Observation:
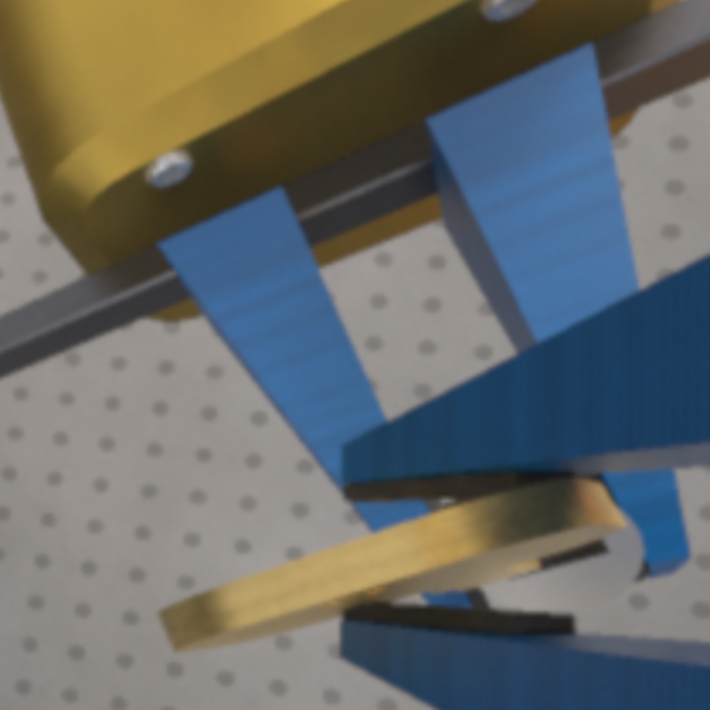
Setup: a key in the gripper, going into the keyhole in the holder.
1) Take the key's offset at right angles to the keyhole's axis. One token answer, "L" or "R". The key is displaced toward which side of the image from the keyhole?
L
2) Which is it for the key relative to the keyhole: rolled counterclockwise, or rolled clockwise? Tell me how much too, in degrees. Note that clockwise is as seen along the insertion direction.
1.8 degrees counterclockwise
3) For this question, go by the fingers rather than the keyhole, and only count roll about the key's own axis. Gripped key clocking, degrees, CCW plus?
+23.1°
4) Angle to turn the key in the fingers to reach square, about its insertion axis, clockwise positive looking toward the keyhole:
+23.1°
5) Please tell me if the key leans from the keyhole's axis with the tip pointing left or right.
right
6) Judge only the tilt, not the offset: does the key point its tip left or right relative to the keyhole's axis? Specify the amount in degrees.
15.5 degrees right
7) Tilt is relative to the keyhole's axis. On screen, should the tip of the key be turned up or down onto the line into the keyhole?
up
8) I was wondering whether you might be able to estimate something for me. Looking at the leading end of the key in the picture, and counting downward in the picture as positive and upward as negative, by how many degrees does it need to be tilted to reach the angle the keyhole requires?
-5.2°
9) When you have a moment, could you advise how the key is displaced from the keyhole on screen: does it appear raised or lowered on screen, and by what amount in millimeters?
Lowered, 2 mm
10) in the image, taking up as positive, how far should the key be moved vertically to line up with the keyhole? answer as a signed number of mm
+2 mm
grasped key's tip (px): (496, 569)
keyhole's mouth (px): (551, 553)
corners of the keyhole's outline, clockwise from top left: (494, 553), (595, 525), (610, 552), (509, 580)
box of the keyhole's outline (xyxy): [494, 525, 610, 580]
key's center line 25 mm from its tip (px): (439, 572)
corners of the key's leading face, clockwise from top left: (478, 563), (503, 555), (515, 576), (489, 583)
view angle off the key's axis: 8.9 degrees
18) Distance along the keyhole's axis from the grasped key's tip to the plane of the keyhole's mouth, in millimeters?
Hard to tell from nearly end-on: roughly 0 to 3 mm. A look from the side would settle it.
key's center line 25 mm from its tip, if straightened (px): (537, 606)
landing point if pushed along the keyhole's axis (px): (495, 569)
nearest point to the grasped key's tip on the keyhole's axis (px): (552, 553)
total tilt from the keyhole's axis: 16.4 degrees
